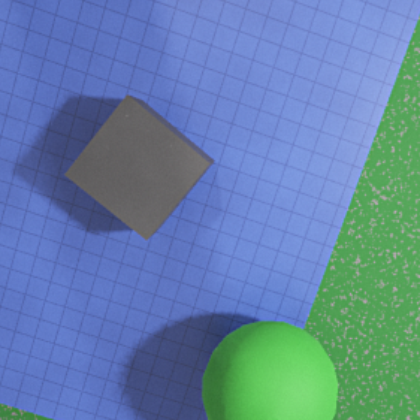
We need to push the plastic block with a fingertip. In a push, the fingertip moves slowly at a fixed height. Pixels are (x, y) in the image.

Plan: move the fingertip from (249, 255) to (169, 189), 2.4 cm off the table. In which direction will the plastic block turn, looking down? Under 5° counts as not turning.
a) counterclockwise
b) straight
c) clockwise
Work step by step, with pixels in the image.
In the image, it goes mostly left.
The center of mass is at (144, 167).
The push's line passes through the center of mass.
Pushing left, through the center of mass, slides it with almost no turn.
Answer: b
